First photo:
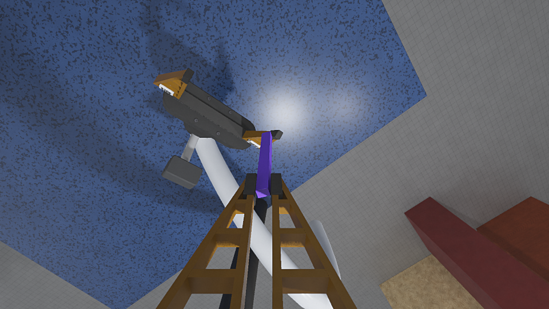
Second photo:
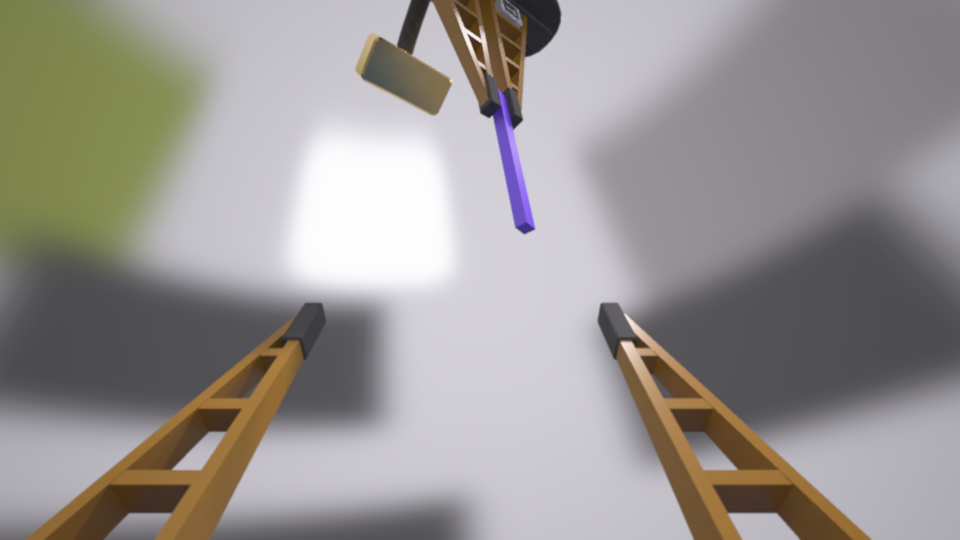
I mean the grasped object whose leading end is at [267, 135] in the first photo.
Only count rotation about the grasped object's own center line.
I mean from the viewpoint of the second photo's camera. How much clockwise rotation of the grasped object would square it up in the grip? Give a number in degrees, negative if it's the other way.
-16
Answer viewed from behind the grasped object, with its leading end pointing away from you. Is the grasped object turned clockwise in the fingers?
no
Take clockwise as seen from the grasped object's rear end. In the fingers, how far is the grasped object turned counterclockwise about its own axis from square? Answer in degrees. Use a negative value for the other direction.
+16
